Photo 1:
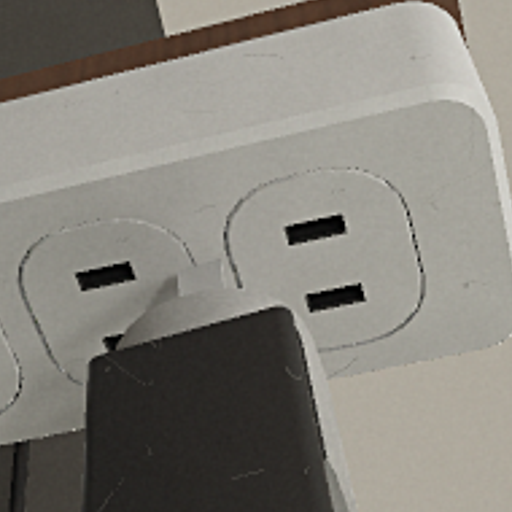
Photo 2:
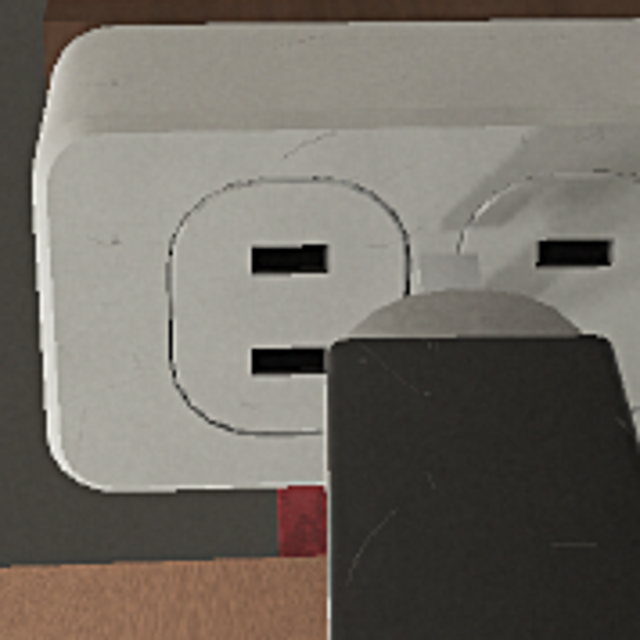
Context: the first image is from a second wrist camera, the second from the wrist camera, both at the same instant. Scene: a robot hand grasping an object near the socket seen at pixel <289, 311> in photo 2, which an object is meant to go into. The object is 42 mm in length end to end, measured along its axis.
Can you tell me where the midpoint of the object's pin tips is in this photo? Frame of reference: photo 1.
[213, 302]

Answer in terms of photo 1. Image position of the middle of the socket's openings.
[325, 264]

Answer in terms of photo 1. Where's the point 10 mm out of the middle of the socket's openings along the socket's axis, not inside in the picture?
[333, 311]

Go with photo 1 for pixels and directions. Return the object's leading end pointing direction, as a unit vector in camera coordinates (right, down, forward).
[-0.01, -0.44, 0.90]

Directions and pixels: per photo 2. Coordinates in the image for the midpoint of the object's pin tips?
[446, 307]

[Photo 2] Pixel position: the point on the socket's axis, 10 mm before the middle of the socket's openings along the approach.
[294, 363]

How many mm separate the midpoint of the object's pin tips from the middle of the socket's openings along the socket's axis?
2 mm

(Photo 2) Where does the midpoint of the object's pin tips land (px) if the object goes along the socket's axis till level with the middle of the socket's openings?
[444, 299]

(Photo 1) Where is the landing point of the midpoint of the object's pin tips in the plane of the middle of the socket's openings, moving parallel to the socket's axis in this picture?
[213, 294]

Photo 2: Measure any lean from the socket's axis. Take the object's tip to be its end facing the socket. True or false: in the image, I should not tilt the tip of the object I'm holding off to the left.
False

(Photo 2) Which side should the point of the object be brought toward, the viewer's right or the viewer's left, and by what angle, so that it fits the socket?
The viewer's left, 4.1°

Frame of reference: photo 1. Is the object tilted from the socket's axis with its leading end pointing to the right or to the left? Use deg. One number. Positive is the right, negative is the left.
-2.8

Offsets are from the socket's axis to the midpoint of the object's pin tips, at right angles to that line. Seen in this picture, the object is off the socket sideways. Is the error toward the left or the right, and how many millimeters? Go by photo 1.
Toward the left, 16 mm

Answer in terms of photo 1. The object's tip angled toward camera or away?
away
